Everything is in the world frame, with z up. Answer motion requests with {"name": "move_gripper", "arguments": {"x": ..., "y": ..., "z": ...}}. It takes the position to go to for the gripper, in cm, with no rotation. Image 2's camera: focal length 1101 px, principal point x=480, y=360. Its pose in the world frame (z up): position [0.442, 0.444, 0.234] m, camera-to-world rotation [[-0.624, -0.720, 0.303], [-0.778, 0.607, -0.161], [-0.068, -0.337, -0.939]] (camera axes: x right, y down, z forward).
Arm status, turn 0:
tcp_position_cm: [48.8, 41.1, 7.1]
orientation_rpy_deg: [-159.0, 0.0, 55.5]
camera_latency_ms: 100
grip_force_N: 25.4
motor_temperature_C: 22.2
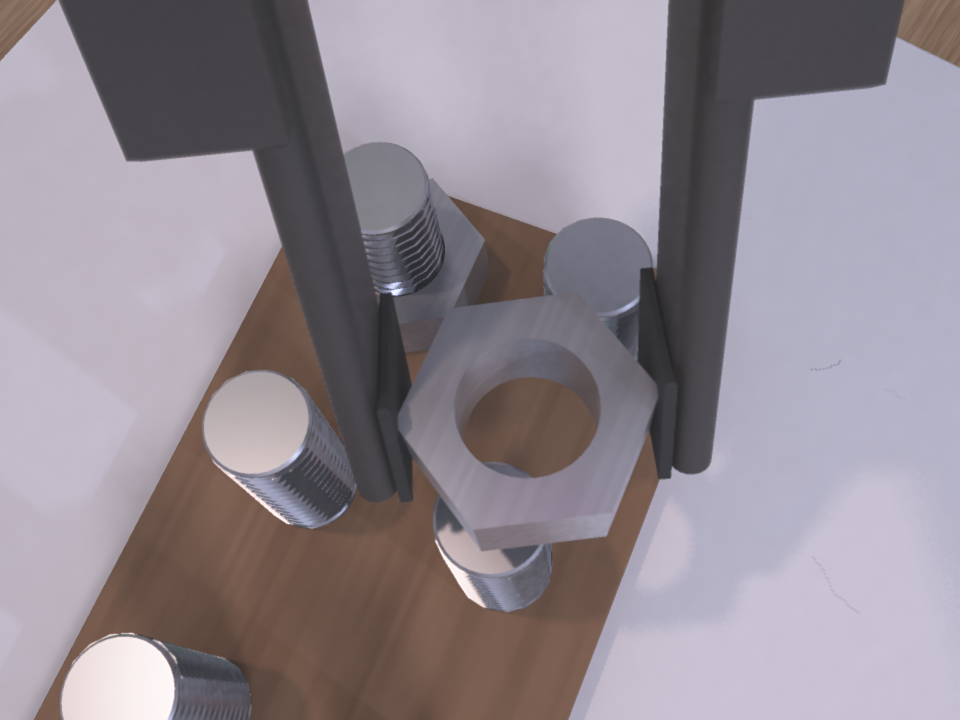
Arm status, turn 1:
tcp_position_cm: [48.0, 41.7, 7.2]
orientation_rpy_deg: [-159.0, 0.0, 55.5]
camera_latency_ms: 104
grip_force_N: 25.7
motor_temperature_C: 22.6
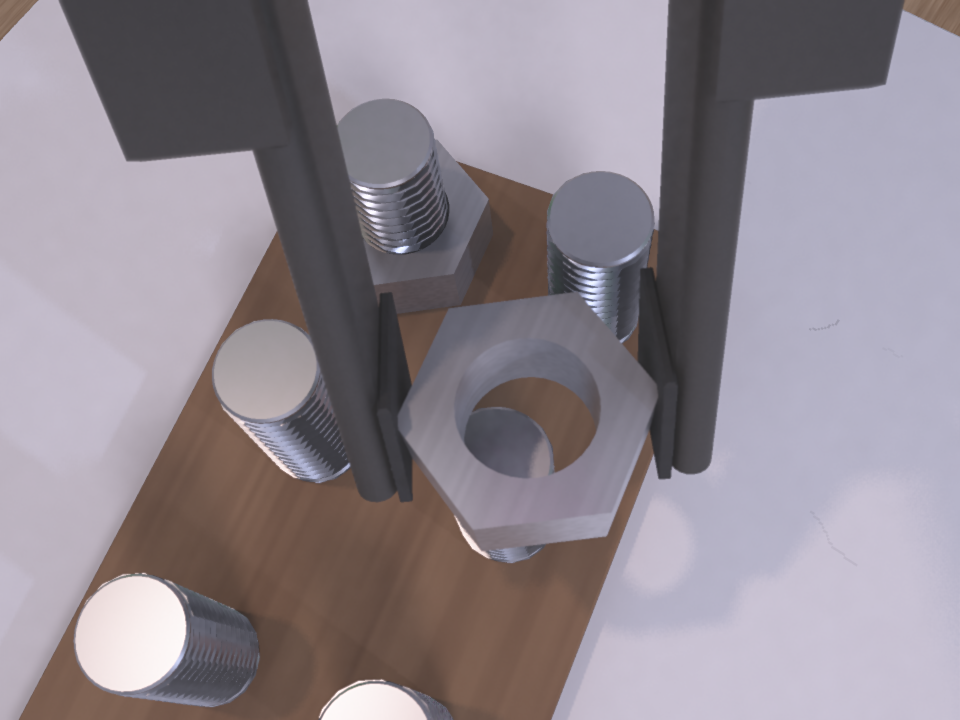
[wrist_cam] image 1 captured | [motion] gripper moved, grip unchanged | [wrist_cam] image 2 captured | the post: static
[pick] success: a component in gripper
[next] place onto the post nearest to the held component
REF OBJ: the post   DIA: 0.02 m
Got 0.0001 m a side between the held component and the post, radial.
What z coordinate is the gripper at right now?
7.2
